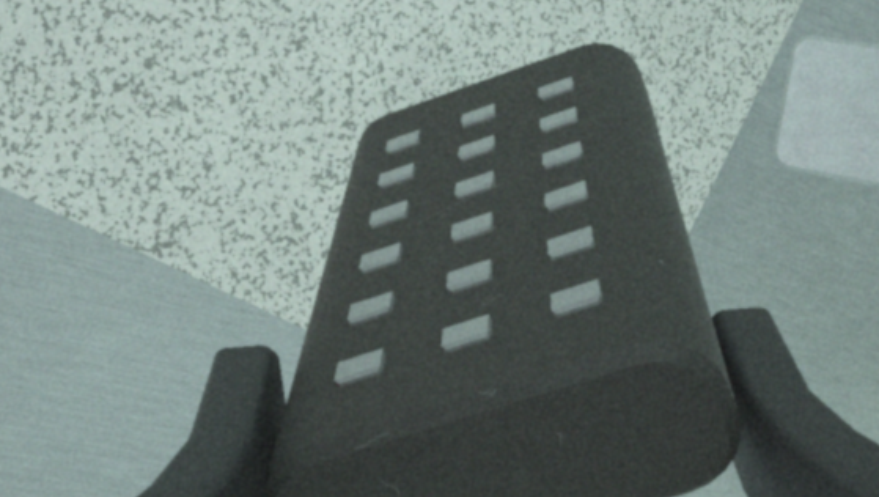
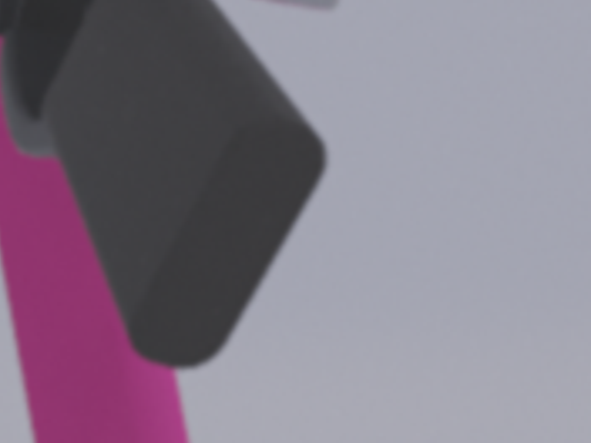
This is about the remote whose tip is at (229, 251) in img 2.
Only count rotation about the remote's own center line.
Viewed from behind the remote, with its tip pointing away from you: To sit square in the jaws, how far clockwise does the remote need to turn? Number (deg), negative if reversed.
17
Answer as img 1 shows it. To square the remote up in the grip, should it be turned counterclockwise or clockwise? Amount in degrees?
clockwise, 17°
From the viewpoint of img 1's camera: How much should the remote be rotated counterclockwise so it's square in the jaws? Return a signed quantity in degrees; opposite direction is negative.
-17
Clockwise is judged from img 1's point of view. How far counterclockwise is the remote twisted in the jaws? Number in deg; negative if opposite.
17
